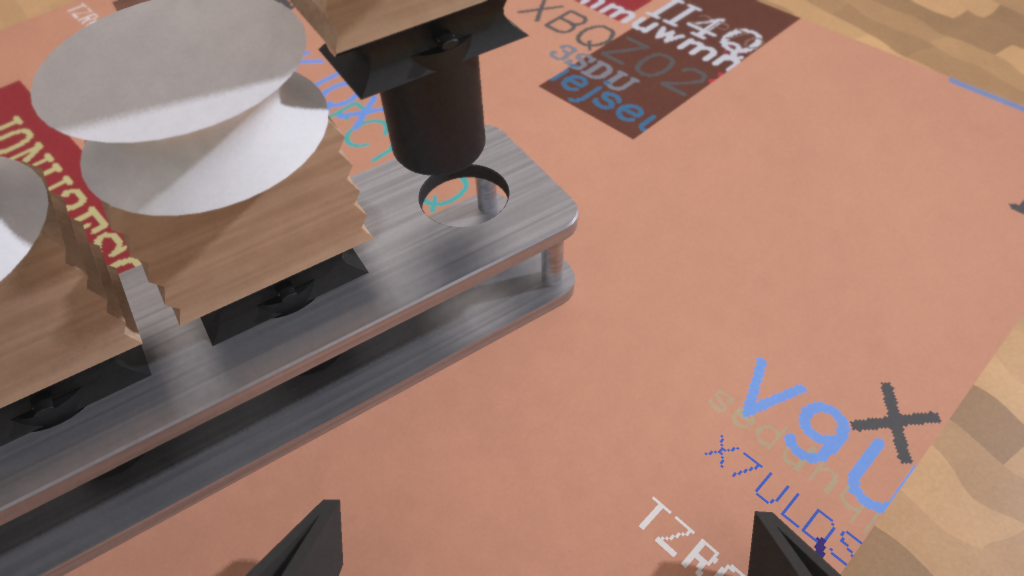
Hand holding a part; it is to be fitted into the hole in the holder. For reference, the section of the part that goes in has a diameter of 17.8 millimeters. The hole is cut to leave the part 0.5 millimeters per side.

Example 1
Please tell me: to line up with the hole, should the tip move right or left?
right
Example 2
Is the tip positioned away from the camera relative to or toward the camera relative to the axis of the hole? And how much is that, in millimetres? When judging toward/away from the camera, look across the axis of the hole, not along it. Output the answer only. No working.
toward, 2.8 mm
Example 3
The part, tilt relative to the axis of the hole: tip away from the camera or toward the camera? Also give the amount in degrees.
0 degrees
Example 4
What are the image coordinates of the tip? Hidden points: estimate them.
(439, 145)
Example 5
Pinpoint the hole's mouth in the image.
(463, 194)
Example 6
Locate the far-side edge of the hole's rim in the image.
(459, 165)
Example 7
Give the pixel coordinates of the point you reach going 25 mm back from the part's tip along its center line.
(421, 23)
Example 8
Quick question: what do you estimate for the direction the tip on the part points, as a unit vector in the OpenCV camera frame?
[0.04, 0.63, 0.78]
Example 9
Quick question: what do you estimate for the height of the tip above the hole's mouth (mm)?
15.6 mm
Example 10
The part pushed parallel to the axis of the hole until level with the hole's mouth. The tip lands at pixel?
(448, 205)
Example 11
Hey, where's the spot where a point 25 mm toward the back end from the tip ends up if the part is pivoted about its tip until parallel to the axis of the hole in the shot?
(421, 23)
